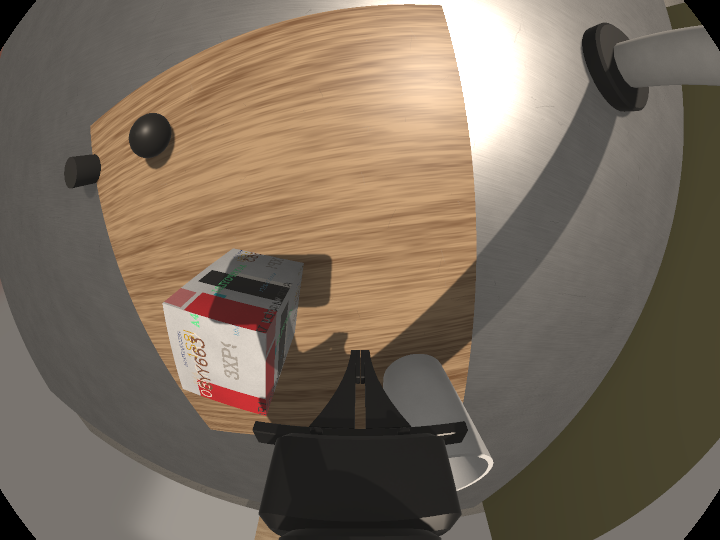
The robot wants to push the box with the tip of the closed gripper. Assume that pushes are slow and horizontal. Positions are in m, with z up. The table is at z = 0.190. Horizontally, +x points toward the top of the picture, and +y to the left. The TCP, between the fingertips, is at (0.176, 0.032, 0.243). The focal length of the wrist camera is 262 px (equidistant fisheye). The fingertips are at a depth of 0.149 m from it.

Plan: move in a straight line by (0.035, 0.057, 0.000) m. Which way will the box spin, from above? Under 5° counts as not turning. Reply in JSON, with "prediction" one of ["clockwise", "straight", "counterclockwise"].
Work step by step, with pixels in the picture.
The push goes from (360, 352) to (255, 299).
In the picture, it goes mostly left.
The center of mass is at (243, 322). Projected to the push's height, it's at (237, 331).
The push's line passes above the center of mass.
Pushing left, above the center of mass, turns it counterclockwise.
Answer: {"prediction": "counterclockwise"}

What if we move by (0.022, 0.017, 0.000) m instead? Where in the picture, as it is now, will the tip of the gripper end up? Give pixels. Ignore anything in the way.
(329, 322)

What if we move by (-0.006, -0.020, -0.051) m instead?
(386, 316)

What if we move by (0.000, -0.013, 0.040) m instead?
(388, 404)

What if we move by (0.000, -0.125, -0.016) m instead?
(529, 327)

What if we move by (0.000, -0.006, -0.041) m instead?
(368, 316)

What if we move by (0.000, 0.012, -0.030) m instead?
(342, 324)

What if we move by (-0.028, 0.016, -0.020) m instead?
(337, 364)
